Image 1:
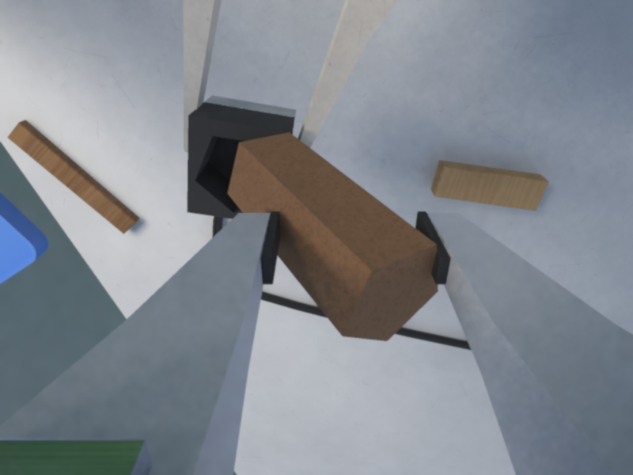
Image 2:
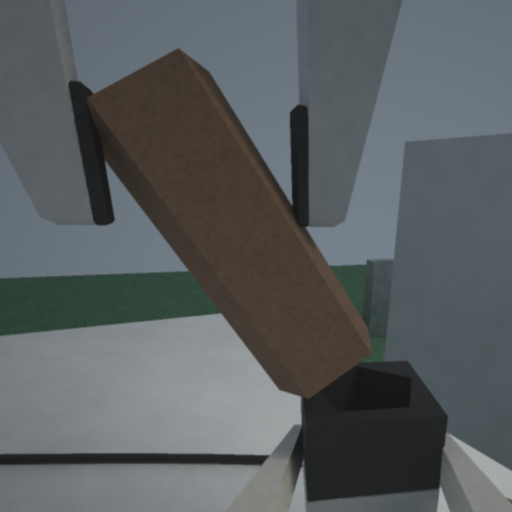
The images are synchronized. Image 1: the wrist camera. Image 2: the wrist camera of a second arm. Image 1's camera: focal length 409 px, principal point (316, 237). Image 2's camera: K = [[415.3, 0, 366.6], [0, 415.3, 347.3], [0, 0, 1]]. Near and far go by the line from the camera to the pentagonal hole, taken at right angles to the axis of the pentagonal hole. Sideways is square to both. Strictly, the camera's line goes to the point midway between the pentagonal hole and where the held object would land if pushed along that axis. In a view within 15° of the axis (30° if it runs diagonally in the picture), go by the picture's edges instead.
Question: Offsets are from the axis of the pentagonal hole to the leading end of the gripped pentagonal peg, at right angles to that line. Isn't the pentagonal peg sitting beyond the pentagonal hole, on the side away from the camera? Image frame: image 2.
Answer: No

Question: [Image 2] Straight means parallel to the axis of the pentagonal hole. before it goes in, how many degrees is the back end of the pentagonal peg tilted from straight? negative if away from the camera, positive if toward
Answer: +2°

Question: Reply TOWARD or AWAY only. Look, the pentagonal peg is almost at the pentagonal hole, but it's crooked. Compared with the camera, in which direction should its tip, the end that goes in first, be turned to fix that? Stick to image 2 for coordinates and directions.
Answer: TOWARD

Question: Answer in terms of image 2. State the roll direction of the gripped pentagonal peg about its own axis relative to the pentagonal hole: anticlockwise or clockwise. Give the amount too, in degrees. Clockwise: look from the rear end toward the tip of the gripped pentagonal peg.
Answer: Anticlockwise, 9 deg

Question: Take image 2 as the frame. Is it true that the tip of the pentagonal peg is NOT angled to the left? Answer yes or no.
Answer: yes
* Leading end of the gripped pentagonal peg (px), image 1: (266, 171)
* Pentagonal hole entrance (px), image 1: (236, 174)
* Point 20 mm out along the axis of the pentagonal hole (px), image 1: (224, 199)
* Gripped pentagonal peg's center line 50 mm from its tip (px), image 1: (364, 267)
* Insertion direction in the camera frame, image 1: [0.00, -0.49, 0.87]
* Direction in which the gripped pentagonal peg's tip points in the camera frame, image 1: [-0.52, -0.53, 0.67]
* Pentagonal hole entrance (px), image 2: (365, 387)
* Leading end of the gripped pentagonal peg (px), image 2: (328, 362)
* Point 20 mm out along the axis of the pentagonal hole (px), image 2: (368, 312)
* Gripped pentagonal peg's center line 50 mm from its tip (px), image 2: (186, 155)
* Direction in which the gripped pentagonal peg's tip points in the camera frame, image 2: [0.50, 0.79, 0.35]
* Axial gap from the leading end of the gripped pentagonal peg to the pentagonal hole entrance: 10.0 mm
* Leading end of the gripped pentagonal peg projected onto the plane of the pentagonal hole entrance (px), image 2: (328, 401)
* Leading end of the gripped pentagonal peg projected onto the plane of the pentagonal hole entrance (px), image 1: (269, 160)

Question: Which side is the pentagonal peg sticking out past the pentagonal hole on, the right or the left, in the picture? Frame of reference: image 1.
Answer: right

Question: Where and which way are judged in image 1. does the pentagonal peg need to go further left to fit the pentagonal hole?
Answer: yes
